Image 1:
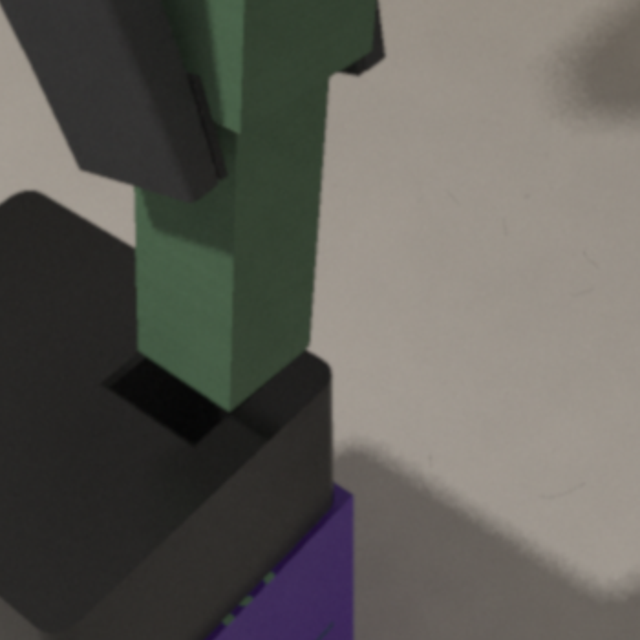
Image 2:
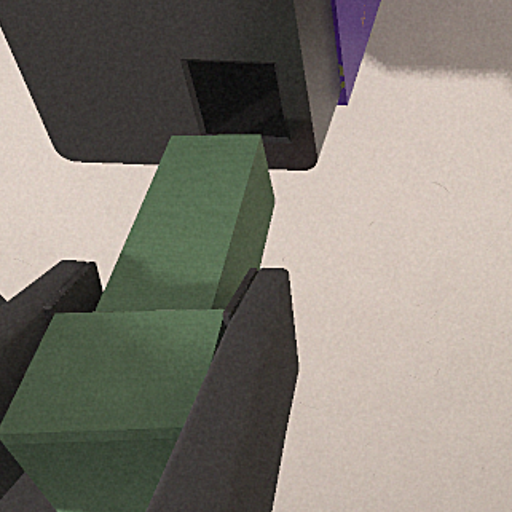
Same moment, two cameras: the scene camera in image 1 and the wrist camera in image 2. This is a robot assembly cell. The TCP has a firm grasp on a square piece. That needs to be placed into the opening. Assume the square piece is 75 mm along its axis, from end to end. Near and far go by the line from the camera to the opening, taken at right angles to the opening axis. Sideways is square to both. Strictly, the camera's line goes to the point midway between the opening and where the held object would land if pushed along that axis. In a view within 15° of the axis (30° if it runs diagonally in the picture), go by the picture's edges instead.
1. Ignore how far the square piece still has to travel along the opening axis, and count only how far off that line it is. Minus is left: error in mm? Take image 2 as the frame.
4.1 mm

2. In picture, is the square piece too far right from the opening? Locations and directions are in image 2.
Yes

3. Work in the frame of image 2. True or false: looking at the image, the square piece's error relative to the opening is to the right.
True

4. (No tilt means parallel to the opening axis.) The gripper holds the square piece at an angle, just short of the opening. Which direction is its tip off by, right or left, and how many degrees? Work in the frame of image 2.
Left, 4.9 degrees

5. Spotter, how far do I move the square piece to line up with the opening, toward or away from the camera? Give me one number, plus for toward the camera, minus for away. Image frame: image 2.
+8.1 mm

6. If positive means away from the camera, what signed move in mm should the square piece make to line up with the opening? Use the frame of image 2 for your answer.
-8.1 mm

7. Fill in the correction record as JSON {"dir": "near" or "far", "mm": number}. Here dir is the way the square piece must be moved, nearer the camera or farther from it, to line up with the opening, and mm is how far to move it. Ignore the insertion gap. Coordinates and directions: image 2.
{"dir": "near", "mm": 8.1}
